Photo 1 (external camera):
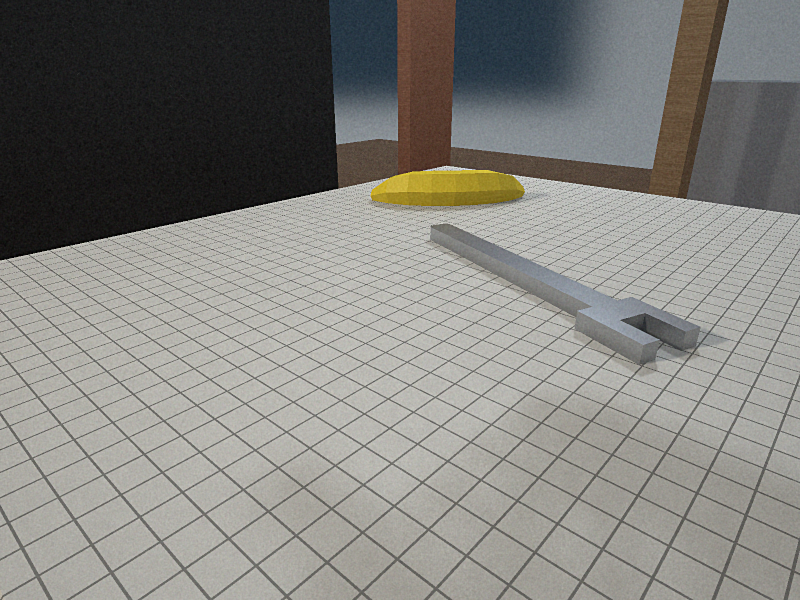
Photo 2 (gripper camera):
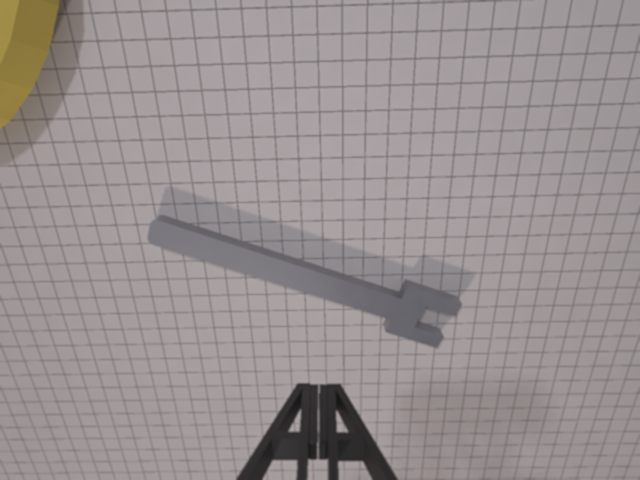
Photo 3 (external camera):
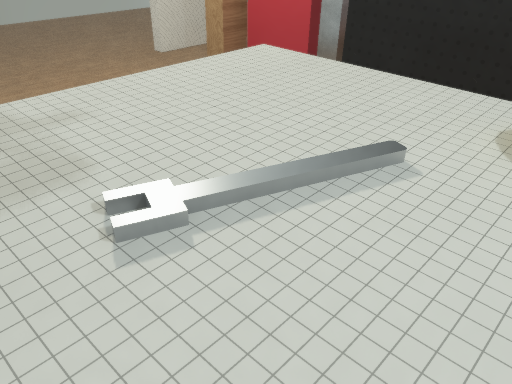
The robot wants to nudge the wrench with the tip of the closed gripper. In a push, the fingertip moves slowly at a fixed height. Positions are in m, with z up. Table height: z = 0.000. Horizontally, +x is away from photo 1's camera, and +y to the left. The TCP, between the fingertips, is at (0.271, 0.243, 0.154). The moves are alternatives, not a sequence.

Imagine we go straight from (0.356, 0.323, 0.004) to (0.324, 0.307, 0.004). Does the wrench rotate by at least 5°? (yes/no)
no

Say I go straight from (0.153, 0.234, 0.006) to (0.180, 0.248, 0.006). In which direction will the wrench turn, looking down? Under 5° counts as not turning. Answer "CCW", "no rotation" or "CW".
no rotation

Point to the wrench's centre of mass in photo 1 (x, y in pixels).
(534, 278)

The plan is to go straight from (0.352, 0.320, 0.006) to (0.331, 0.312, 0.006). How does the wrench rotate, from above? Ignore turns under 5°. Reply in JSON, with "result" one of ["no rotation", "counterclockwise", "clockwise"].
{"result": "no rotation"}

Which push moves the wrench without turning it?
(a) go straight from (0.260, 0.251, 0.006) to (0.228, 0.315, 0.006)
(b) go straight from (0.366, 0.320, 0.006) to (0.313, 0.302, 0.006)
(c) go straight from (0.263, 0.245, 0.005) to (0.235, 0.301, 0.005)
(b)
